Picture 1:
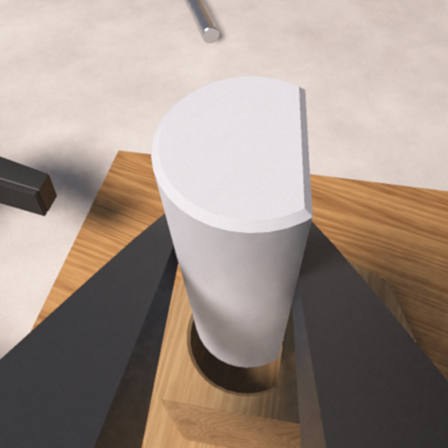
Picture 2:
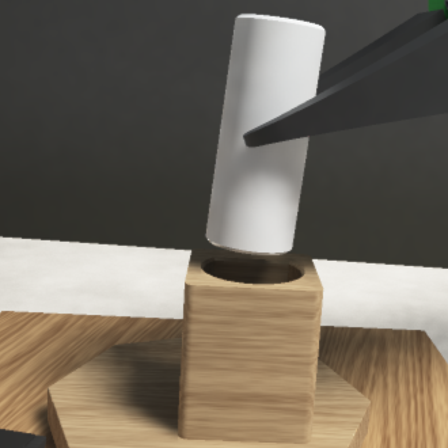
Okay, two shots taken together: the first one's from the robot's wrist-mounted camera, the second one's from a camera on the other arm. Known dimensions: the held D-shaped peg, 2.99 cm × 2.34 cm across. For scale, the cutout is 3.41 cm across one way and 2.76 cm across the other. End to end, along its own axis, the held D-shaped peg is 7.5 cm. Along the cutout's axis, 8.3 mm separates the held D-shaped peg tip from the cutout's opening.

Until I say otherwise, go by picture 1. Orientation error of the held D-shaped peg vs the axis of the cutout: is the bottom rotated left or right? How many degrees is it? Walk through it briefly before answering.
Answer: Bottom at (248, 313)
50 mm back along its center line: (250, 226)
If it were straight, that would be at (245, 207)
The difference has a component of 4.0 px right
At about 5.09 px/mm, that's 4.0 / 5.09 = 0.8 mm
Its top leans asin(0.8 / 50) = 1° that way, so its bottom points left
So: 1° left

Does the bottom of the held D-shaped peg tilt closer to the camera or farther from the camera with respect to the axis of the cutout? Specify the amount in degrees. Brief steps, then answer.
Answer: Bottom at (248, 313)
50 mm back along its center line: (250, 226)
If it were straight, that would be at (245, 207)
The difference has a component of 17.9 px closer to the camera
At about 4.13 px/mm, that's 17.9 / 4.13 = 4.3 mm
Its top leans asin(4.3 / 50) = 5° that way, so its bottom points farther from the camera
So: 5° farther

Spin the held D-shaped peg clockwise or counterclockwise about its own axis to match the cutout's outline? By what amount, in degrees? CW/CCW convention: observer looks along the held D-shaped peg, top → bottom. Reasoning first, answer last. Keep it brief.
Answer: Across its bottom, its midline runs from (211, 312) to (285, 314)
Matched to the cutout, that would run from (211, 307) to (284, 320)
So it's rolled about 8° counterclockwise
So: 8° clockwise

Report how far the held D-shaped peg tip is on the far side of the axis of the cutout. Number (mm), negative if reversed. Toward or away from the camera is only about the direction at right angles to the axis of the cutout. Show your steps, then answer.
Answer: Picture 1: bottom at (248, 313), cutout at (247, 332)
Picture 2: bottom at (248, 244), cutout at (252, 268)
Let g be the gap along the axis, d the offset away from picture 1's camera, and s the offset to the right in picture 1
s ≈ 0.3 mm
In picture 1 it looks 5.0 mm out along the axis: 0.38 g + 0.93 d = 5.0
In picture 2 it looks 7.9 mm out along the axis: 0.96 g - 0.07 d + 0.27 s = 7.9
Solving: g = 8.3 mm, d = 2.0 mm
So: 2.0

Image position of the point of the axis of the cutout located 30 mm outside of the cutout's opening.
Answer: (246, 284)

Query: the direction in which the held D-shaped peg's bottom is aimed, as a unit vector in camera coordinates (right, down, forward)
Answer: [-0.02, 0.56, 0.83]

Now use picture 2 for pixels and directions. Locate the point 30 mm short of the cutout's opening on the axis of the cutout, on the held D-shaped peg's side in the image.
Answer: (258, 182)

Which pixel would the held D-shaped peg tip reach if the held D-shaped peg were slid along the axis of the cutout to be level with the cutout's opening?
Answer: (247, 267)

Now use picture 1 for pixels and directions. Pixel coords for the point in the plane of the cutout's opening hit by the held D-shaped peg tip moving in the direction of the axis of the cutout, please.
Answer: (248, 325)
